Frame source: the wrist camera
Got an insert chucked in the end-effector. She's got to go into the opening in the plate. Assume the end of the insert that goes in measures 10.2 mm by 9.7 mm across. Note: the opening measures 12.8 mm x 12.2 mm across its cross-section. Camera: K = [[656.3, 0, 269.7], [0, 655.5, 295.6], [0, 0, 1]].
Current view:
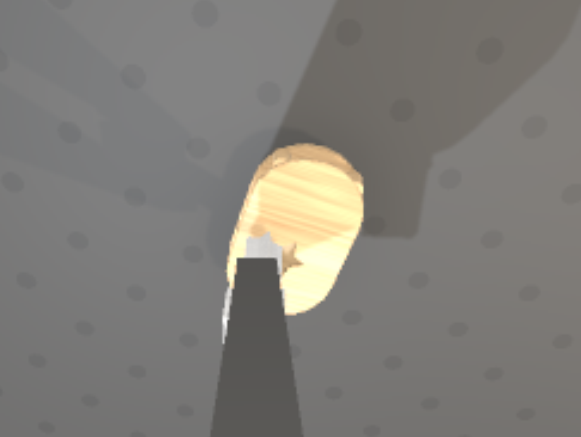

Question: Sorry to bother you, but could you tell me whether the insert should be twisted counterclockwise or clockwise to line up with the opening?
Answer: Clockwise
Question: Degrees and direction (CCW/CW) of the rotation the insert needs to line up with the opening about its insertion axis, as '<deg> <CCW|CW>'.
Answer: 18 CW
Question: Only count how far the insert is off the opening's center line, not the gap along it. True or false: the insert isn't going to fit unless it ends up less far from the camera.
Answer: False
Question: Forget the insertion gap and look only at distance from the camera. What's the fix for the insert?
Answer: Move it away from the camera.
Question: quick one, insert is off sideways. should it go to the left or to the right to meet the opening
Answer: to the right
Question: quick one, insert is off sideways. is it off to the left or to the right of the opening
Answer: to the left
